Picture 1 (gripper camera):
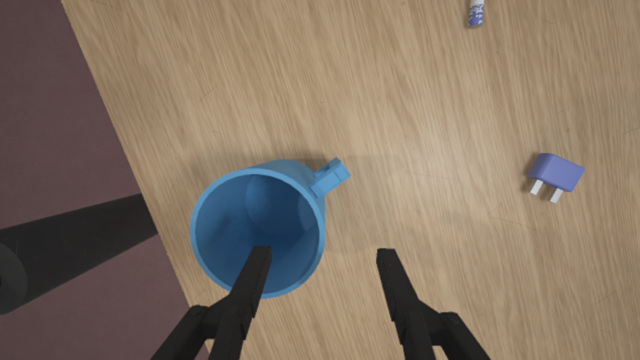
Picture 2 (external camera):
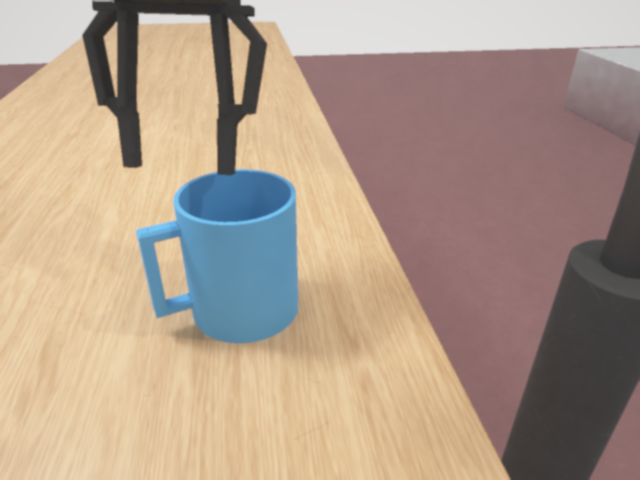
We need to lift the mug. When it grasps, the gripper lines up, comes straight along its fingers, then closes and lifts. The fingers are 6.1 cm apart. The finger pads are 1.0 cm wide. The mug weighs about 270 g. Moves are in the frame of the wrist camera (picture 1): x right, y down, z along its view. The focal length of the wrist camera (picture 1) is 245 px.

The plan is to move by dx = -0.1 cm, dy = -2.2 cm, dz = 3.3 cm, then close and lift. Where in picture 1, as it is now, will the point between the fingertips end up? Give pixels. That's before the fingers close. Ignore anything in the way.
[321, 208]

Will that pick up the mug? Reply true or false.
true

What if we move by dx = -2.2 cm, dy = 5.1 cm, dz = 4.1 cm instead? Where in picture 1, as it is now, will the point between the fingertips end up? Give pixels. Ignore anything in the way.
[294, 305]
